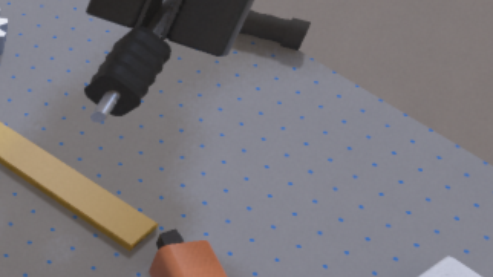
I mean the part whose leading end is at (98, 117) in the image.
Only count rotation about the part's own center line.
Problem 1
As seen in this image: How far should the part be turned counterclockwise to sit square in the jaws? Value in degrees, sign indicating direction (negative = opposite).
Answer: 28

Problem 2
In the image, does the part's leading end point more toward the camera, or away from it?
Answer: Toward

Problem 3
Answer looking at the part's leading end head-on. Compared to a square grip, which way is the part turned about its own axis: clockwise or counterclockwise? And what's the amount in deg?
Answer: Clockwise, 28°

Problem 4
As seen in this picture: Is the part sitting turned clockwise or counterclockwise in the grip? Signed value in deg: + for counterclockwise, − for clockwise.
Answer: -28

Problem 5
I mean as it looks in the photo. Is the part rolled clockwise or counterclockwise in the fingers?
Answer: Clockwise
